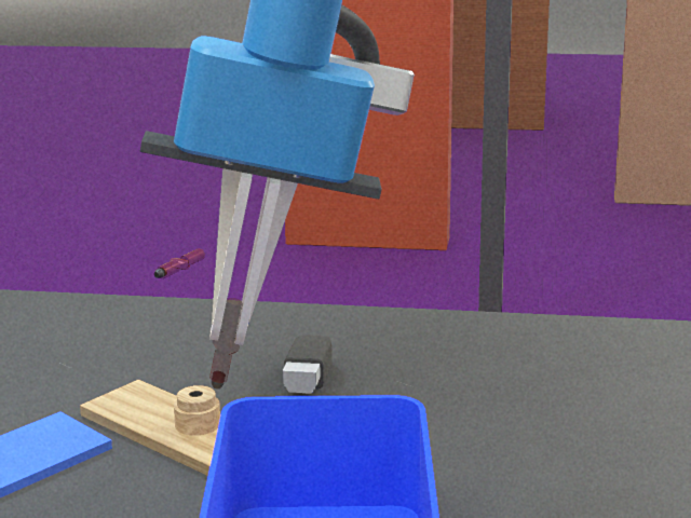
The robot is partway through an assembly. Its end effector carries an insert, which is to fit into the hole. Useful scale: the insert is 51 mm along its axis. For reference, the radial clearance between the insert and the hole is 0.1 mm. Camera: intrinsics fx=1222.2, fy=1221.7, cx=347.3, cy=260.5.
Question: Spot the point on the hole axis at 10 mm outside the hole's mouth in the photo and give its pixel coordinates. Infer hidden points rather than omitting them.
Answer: (194, 376)
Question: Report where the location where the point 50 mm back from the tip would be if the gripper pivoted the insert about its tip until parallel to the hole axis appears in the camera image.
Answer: (211, 300)
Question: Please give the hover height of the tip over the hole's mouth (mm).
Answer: 3 mm
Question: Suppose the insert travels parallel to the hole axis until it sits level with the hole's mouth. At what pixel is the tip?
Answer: (216, 391)
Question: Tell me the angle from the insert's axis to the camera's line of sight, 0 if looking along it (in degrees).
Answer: 62.8°
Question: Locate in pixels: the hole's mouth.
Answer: (195, 393)
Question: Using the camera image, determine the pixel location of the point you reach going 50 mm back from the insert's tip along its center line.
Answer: (234, 302)
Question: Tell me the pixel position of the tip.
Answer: (216, 387)
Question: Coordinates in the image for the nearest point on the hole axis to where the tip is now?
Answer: (195, 389)
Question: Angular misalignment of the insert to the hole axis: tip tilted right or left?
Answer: Left
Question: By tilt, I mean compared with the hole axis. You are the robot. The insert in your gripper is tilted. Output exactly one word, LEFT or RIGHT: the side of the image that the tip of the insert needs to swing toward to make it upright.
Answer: RIGHT
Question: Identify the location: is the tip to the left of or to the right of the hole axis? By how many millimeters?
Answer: Right, 11 mm
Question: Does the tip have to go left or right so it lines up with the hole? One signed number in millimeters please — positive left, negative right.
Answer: 11
